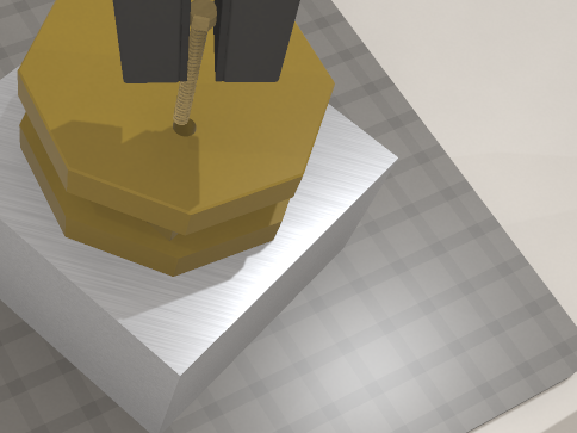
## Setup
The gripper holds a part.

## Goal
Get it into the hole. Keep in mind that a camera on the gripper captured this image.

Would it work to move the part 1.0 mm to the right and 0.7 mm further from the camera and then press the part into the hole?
Not yet. Tilt the part's upper end 4° nearer to the camera, pivoting on its lower end. Then make that move, and slide it straight in.
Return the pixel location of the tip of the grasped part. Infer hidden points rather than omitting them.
(180, 119)
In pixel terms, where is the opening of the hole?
(184, 126)
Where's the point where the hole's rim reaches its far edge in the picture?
(186, 117)
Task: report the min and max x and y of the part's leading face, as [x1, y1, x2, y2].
[172, 113, 188, 125]
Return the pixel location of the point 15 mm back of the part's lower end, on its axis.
(194, 54)
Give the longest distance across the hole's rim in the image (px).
24
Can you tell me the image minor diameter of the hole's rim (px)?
19
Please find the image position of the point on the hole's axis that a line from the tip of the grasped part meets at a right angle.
(186, 117)
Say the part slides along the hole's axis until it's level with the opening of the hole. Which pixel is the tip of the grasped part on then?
(178, 128)
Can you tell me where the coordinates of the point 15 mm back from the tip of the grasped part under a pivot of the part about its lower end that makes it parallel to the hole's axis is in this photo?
(194, 58)
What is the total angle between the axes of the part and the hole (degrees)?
4
